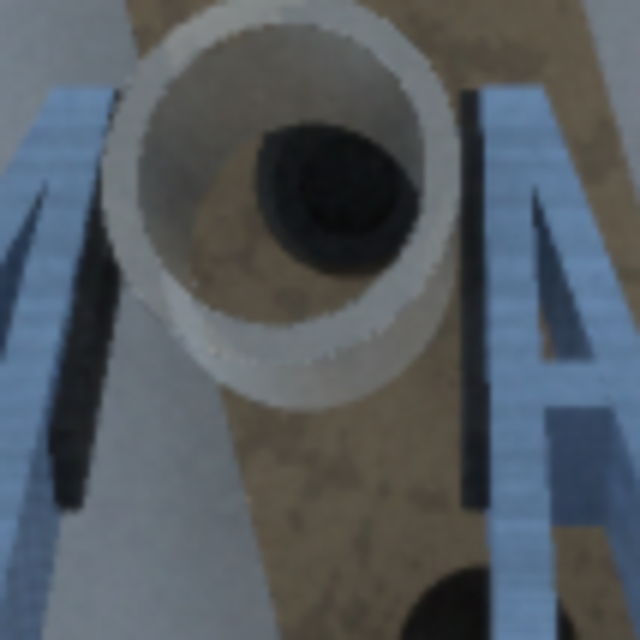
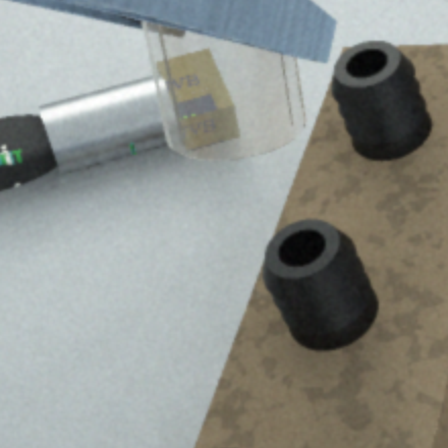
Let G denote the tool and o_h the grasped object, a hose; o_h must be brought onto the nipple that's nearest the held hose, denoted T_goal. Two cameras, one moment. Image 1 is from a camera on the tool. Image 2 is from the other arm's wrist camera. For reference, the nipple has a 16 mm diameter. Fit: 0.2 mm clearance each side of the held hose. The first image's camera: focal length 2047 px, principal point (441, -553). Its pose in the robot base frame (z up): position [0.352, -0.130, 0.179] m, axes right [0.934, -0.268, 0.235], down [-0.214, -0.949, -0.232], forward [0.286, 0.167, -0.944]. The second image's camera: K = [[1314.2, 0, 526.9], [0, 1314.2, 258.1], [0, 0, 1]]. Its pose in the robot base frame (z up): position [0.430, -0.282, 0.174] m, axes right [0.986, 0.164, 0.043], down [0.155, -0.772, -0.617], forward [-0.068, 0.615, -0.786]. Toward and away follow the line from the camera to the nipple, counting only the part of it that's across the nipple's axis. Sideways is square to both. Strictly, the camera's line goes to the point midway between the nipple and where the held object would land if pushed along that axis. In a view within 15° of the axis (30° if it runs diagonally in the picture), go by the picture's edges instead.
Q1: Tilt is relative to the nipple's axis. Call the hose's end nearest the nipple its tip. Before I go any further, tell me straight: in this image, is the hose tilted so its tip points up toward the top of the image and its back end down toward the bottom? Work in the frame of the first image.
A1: No
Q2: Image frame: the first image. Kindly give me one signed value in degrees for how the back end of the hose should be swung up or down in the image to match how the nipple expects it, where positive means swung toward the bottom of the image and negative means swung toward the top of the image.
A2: +20°
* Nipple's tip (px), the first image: (349, 185)
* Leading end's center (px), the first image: (309, 246)
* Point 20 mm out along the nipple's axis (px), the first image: (342, 235)
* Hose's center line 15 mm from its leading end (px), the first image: (295, 208)
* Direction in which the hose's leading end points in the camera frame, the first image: [0.00, 0.50, 0.87]
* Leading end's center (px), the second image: (237, 129)
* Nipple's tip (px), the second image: (301, 248)
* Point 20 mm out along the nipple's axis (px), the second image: (260, 162)
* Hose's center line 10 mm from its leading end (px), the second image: (225, 66)
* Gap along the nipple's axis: 26 mm
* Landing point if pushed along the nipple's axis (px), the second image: (292, 243)
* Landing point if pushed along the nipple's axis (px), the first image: (324, 180)
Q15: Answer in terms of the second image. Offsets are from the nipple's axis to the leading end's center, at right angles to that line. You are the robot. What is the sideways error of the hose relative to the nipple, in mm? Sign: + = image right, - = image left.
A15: -1 mm
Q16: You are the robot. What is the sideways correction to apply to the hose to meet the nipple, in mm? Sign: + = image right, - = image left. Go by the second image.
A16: +1 mm
